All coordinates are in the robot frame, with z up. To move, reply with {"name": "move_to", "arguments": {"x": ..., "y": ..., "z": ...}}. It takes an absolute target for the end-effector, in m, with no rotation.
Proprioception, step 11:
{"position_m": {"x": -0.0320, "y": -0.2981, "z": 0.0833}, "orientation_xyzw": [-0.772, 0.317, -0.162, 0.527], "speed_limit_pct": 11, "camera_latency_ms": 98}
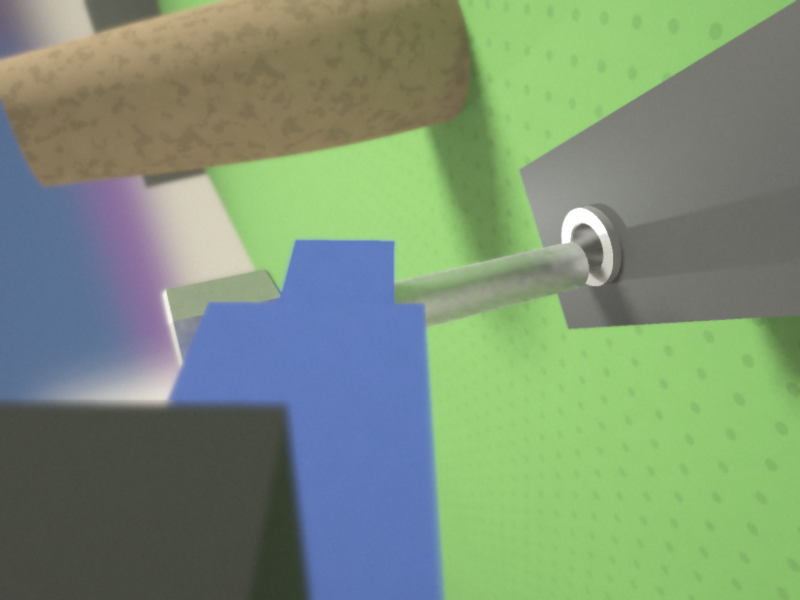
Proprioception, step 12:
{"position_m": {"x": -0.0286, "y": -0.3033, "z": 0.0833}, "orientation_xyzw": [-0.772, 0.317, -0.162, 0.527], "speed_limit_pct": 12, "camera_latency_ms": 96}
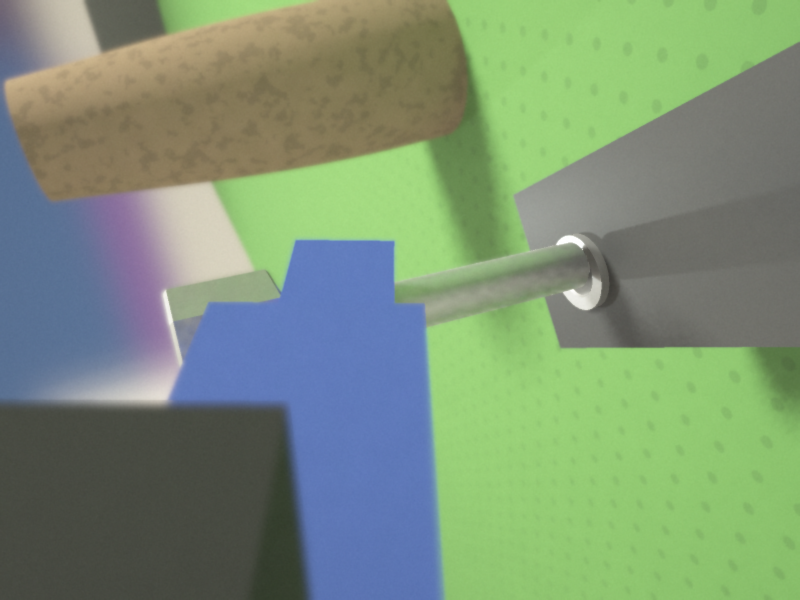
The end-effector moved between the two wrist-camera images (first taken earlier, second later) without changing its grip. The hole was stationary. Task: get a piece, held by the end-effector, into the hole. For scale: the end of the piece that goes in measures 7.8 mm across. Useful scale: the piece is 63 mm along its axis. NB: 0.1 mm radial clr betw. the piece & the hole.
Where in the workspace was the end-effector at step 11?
{"x": -0.0320, "y": -0.2981, "z": 0.0833}

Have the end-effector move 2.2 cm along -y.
{"name": "move_to", "arguments": {"x": -0.0286, "y": -0.3253, "z": 0.0833}}
